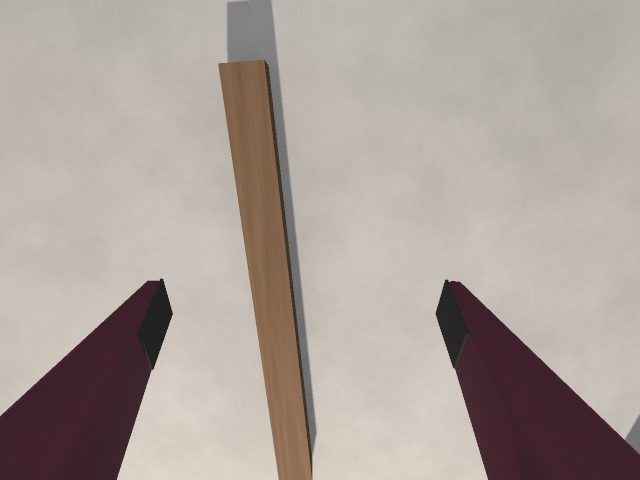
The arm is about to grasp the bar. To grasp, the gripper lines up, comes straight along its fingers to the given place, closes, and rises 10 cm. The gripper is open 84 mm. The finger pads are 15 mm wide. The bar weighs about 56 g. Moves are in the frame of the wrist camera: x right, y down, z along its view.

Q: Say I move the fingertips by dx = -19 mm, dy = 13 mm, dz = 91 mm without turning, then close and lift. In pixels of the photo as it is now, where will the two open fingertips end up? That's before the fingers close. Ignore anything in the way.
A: (197, 297) and (355, 297)

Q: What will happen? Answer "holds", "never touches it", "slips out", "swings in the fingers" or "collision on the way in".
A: holds
